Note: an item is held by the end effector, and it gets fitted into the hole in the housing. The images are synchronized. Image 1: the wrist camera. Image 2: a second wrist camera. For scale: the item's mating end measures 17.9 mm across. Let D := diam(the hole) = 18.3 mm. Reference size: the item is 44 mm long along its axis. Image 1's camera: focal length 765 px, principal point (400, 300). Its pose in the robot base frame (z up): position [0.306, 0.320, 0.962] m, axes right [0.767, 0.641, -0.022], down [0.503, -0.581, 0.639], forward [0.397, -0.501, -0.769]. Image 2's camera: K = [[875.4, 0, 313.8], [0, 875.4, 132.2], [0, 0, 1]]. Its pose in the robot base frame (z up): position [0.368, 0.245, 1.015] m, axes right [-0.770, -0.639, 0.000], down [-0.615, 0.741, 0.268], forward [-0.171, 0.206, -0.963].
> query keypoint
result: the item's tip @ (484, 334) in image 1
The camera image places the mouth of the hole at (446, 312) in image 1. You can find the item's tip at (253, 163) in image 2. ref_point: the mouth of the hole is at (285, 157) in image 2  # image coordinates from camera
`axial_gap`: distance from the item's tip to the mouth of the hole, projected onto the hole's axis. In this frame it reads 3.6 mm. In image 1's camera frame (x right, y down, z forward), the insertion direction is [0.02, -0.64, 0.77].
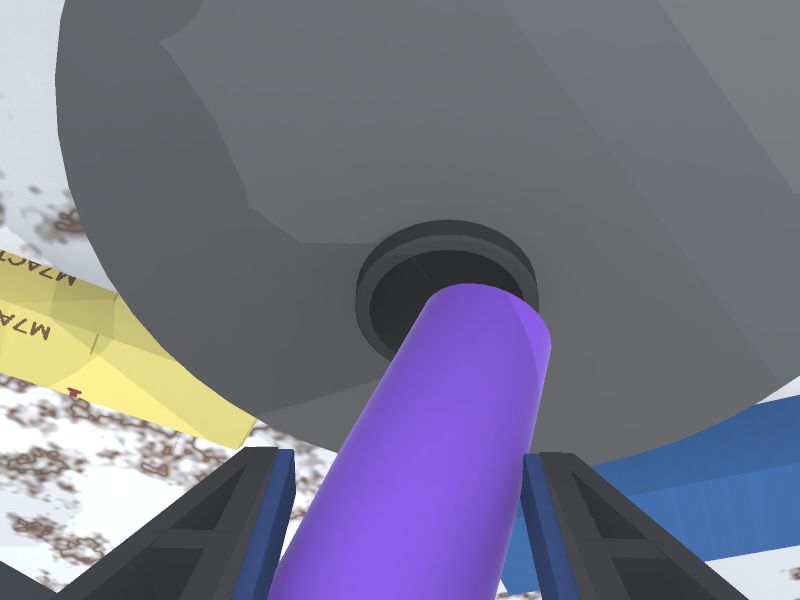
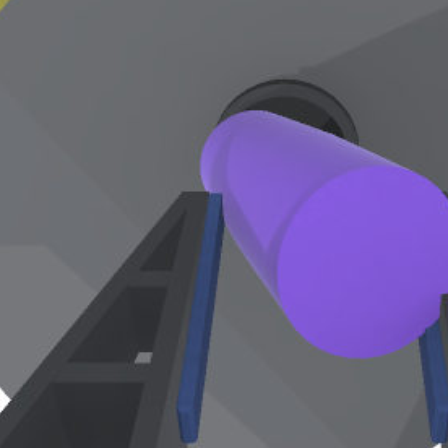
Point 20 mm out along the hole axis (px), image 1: (451, 445)
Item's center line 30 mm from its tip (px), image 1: (394, 566)
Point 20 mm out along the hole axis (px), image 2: (279, 205)
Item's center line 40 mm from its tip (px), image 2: (357, 250)
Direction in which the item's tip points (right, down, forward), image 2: [-0.32, -0.18, 0.93]
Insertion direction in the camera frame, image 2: [0.00, -0.27, 0.96]
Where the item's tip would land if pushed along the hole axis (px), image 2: (255, 156)
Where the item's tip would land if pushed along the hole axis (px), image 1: (482, 314)

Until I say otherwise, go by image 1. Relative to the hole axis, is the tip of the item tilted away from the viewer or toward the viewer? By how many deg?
Toward, 2°

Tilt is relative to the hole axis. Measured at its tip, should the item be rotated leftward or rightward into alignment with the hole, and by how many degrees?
Leftward, 19°

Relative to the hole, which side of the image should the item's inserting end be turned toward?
Left

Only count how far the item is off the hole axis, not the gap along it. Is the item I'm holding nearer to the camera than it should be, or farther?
It's farther than it should be.

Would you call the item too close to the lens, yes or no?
No

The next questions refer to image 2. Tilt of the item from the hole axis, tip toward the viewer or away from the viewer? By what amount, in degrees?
Away, 8°

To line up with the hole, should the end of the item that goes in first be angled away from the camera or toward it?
toward
